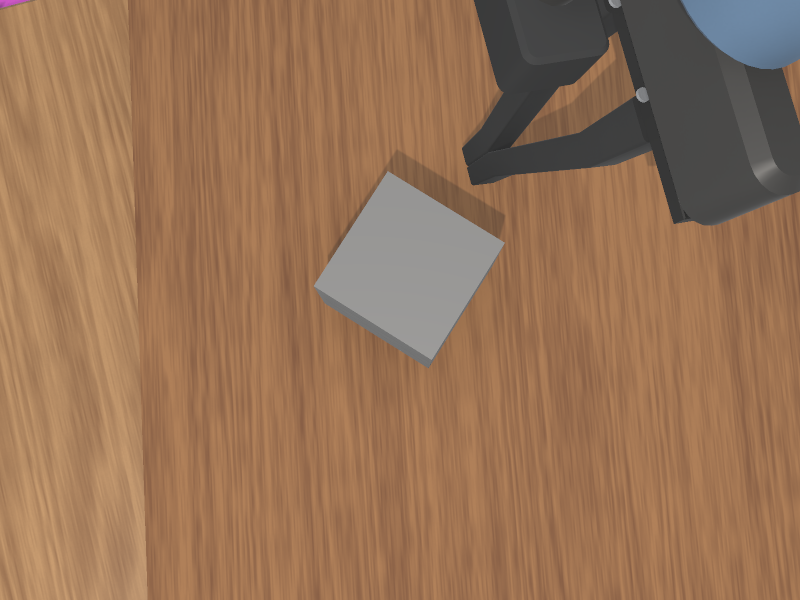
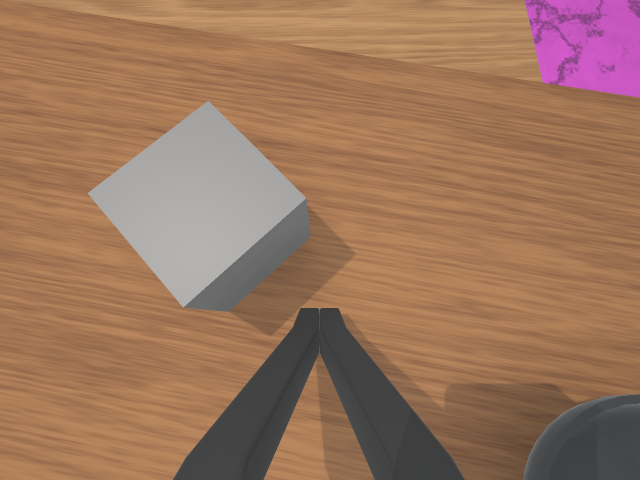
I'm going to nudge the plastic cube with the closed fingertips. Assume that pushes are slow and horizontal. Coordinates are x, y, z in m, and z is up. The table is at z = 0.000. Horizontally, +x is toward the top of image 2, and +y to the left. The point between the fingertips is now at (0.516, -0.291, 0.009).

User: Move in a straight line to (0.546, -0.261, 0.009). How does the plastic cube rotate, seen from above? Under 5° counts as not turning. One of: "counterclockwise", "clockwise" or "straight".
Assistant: straight
